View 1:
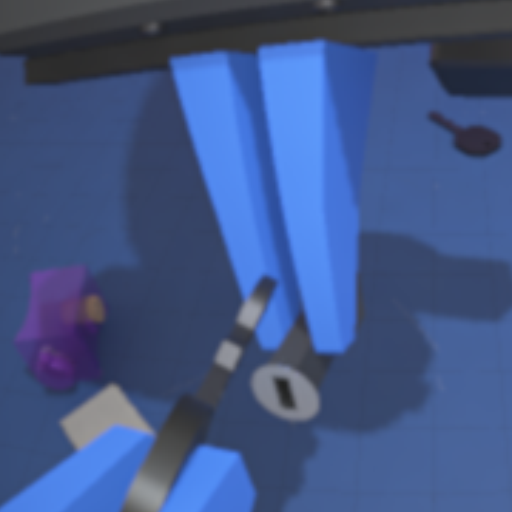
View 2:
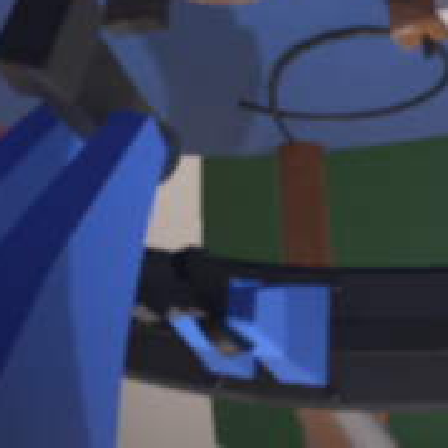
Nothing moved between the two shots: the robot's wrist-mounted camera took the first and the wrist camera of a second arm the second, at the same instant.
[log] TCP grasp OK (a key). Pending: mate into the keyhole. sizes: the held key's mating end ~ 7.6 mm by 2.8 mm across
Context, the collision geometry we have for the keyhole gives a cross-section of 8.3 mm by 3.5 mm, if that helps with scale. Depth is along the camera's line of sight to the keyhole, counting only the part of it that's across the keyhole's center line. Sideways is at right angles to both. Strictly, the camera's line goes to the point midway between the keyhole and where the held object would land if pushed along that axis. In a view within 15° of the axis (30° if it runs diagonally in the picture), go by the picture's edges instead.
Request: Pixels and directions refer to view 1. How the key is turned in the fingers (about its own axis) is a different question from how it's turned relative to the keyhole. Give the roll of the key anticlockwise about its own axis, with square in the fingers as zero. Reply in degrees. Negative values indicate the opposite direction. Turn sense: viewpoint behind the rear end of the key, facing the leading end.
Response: -30
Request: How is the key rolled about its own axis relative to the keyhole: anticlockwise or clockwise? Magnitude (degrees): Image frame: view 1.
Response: 30° clockwise
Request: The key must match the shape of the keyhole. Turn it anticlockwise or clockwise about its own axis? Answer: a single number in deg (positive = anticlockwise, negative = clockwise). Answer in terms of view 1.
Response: 30
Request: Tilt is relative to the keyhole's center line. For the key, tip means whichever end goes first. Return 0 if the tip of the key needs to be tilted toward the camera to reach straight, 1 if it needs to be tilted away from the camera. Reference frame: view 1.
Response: 1
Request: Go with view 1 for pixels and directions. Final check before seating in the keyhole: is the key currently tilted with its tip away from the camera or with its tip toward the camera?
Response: It is tilted with its tip 9° toward the camera.
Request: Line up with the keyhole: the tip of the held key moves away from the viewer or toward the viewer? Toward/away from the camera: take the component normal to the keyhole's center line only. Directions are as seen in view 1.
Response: away
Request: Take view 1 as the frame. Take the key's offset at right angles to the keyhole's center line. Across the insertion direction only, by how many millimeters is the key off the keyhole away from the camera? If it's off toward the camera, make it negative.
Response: -22.2 mm
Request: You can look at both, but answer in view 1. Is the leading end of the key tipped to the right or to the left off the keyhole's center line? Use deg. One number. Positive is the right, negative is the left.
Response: -5
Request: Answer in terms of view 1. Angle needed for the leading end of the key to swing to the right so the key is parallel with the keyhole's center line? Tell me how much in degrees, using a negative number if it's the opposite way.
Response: 5
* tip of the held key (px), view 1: [269, 281]
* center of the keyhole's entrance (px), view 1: [284, 393]
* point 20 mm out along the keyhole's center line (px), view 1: [243, 469]
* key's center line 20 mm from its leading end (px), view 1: [221, 371]
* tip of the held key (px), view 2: [130, 300]
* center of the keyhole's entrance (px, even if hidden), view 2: [143, 153]
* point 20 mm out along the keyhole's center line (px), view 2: [182, 194]
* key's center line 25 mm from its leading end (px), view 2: [187, 301]
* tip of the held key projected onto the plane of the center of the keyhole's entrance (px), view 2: [129, 299]
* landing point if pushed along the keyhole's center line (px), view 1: [271, 279]
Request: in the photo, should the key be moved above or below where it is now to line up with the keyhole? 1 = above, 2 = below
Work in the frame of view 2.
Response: 1
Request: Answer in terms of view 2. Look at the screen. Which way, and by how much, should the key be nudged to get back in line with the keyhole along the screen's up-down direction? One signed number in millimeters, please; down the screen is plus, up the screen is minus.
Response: -25.4 mm
